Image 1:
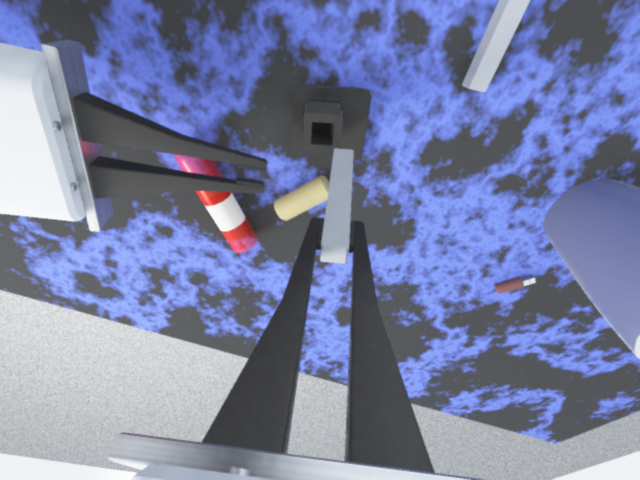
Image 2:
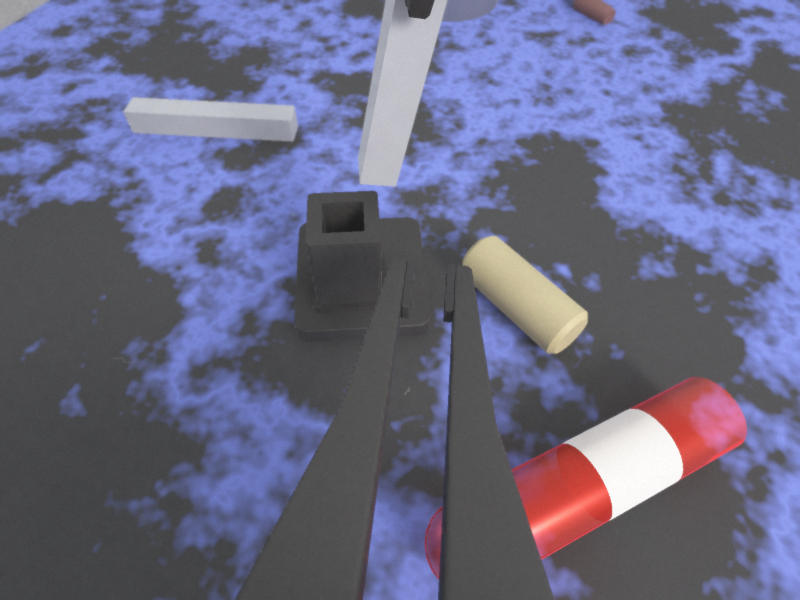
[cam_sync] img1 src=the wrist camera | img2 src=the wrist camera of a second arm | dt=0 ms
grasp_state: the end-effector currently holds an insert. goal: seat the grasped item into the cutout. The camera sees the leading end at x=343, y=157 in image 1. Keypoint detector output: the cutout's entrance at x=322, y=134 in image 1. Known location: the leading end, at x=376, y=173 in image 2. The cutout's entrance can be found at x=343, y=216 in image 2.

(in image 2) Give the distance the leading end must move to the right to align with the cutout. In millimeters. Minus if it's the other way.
-12.6
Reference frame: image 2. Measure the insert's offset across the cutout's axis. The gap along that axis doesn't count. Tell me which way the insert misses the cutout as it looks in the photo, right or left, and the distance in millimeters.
Right, 12.6 millimeters
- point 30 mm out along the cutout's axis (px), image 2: x=335, y=145
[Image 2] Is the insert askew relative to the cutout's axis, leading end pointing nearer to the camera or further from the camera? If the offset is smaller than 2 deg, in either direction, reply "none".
further
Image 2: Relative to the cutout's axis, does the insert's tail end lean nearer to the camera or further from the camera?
nearer
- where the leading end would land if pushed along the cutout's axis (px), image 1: x=342, y=153
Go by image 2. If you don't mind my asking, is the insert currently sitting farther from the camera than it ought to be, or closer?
farther
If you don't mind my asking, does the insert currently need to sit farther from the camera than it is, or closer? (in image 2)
closer
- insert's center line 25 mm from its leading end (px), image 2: x=389, y=117
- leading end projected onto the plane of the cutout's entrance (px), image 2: x=376, y=186
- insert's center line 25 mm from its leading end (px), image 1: x=341, y=179
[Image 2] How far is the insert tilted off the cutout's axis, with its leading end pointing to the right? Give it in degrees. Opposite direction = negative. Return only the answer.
-10
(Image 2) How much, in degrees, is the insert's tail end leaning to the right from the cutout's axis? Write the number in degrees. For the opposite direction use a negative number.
+10
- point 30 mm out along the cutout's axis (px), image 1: x=323, y=150
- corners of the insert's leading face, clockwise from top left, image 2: x=360, y=161, x=390, y=163, x=392, y=186, x=361, y=184
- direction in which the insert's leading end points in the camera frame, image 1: [0.10, -0.72, 0.68]
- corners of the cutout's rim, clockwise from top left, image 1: x=311, y=121, x=334, y=123, x=332, y=145, x=310, y=144
